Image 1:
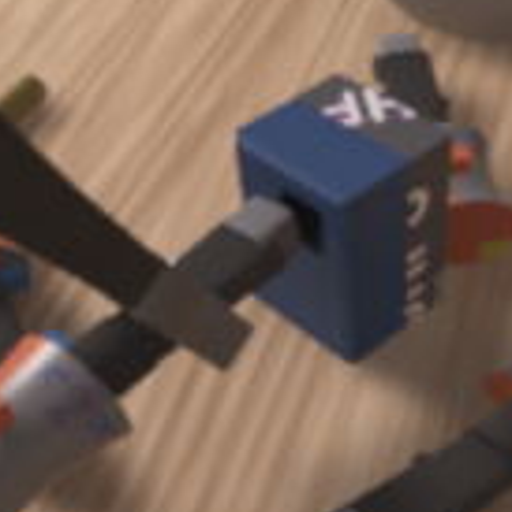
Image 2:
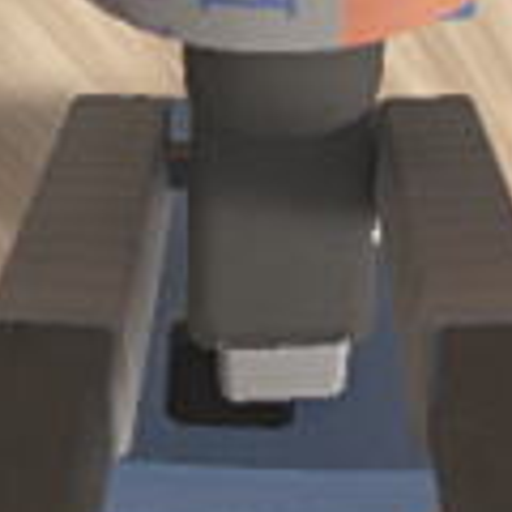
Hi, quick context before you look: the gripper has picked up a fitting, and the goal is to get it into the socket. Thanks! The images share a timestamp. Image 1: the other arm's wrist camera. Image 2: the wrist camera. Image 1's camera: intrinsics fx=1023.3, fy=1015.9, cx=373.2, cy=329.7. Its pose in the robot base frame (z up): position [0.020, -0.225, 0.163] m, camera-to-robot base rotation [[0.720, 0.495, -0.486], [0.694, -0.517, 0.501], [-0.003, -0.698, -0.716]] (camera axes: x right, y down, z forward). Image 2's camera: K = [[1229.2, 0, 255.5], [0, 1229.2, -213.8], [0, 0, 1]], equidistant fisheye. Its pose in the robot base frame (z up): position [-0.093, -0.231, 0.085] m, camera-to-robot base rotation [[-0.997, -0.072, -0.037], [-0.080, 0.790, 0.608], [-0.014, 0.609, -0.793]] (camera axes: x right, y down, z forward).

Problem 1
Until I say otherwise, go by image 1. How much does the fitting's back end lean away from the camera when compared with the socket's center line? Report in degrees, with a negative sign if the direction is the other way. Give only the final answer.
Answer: -1.1
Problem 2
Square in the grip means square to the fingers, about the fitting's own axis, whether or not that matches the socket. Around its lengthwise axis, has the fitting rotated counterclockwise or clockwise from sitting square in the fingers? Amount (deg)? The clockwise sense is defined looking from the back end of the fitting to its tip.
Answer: 3.3° counterclockwise
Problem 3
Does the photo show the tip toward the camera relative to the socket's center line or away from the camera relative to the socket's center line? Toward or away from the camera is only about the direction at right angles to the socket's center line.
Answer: away
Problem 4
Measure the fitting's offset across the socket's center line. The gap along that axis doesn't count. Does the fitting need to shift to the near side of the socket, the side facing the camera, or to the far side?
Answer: near
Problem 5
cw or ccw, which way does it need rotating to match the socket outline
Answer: cw
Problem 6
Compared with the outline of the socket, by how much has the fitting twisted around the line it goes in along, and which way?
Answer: Anticlockwise, 3.4°.
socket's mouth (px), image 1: (302, 223)
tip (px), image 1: (278, 224)
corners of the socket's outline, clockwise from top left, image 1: (280, 187), (321, 213), (323, 258), (284, 232)
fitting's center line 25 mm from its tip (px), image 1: (188, 296)
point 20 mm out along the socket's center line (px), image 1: (223, 272)
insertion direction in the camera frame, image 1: [0.69, -0.52, 0.50]
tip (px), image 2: (279, 349)
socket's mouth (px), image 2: (230, 370)
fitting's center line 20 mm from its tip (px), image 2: (281, 230)
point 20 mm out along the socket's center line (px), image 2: (246, 267)
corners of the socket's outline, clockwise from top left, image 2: (171, 314), (291, 320), (291, 427), (165, 421)
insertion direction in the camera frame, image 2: [-0.08, 0.79, 0.61]
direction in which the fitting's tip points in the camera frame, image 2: [0.01, 0.83, 0.56]
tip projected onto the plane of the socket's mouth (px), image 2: (277, 359)
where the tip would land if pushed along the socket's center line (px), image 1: (287, 218)
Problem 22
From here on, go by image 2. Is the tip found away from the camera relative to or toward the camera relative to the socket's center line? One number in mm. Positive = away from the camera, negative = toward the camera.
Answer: +2.0
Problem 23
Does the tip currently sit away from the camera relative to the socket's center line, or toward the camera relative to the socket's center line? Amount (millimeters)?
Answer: 2.0 mm away
